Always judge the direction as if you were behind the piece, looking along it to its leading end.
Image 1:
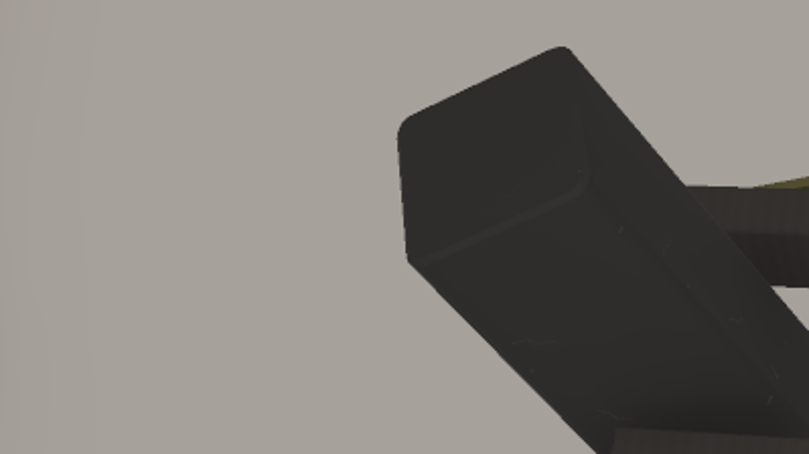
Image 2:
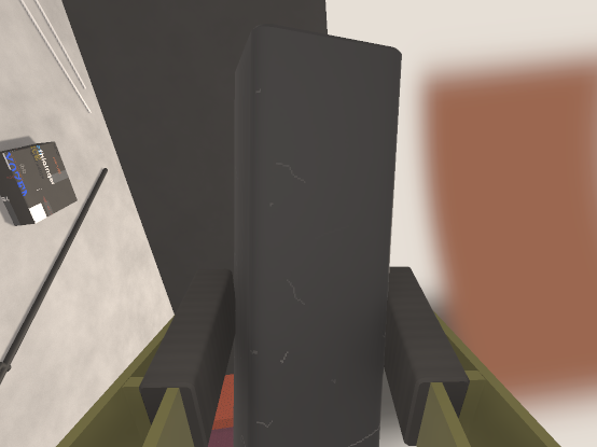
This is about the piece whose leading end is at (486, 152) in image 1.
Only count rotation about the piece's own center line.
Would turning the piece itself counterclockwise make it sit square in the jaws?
Yes
